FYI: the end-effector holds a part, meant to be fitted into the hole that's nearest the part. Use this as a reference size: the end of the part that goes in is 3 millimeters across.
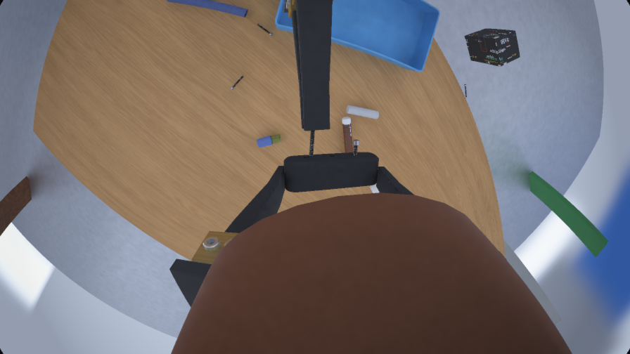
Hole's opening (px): (306, 157)
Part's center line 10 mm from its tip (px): (312, 140)
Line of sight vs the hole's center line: 73°
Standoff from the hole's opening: 0.9 mm
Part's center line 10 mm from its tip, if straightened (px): (311, 140)
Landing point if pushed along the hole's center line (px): (311, 156)
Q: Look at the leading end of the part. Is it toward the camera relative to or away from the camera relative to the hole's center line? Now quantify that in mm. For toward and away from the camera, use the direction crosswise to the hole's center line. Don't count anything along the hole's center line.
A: Can't tell exactly from this view: probably between 2.0 mm toward and 8.0 mm away. I'd look again from closer, or from another side.
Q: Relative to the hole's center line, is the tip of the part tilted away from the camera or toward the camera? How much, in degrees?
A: Can't tell exactly from this view: probably between 18° toward and 17° away. I'd look again from closer, or from another side.
